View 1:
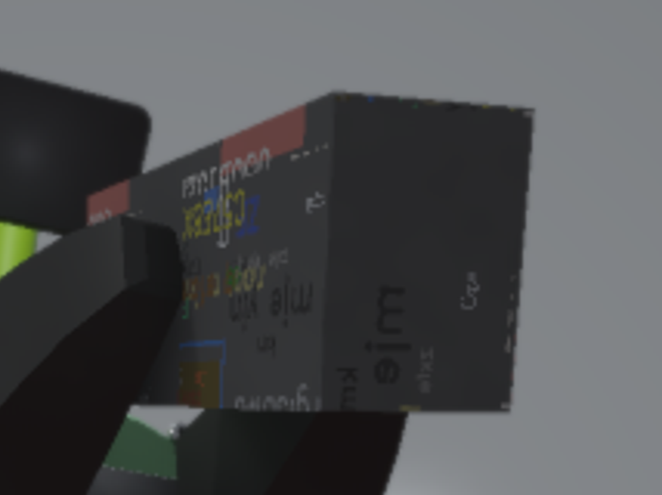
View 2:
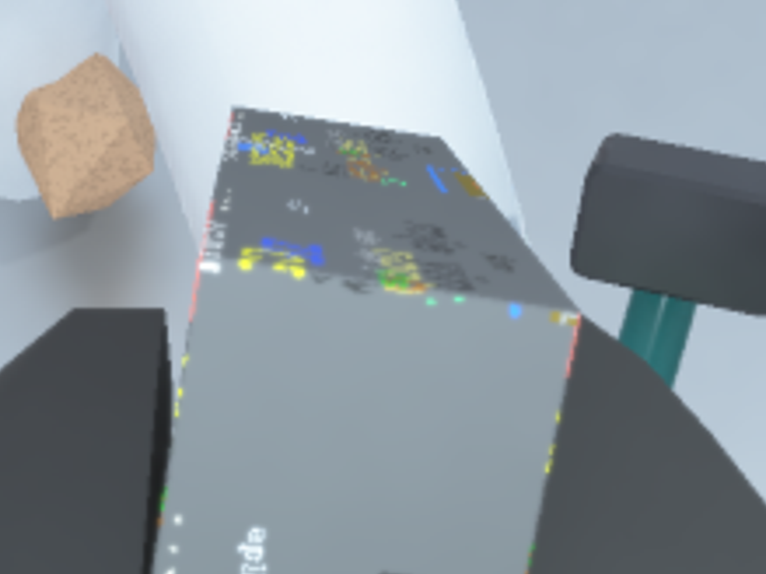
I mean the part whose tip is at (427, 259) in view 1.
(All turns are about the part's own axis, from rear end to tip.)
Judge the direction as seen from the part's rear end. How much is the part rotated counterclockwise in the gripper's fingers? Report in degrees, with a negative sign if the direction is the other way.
-10
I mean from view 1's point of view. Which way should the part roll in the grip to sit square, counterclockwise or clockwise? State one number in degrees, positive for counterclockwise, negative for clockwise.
-10
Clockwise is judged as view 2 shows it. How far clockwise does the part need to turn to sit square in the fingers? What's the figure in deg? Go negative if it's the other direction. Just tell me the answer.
-10
